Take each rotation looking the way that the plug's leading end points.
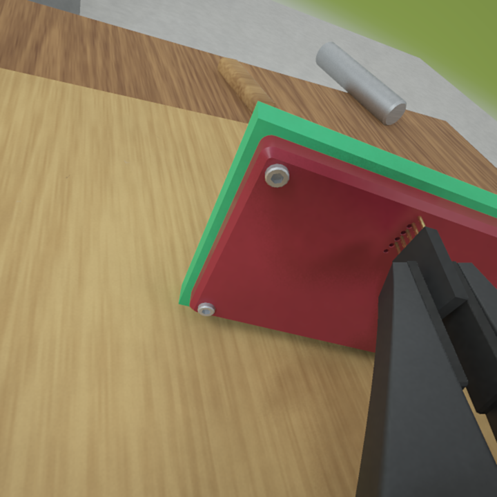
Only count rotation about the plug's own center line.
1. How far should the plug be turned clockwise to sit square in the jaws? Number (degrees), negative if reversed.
-18
